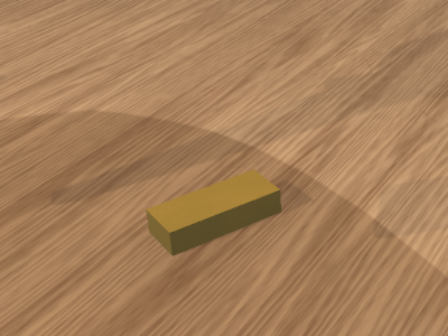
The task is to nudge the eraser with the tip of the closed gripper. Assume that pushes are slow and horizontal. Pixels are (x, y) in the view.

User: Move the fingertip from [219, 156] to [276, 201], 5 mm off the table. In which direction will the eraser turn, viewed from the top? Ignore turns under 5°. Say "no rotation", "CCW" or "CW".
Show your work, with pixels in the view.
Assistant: In the view, it goes mostly right.
The center of mass is at [215, 210].
The push's line passes above the center of mass.
Pushing right, above the center of mass, turns it clockwise.
Answer: CW
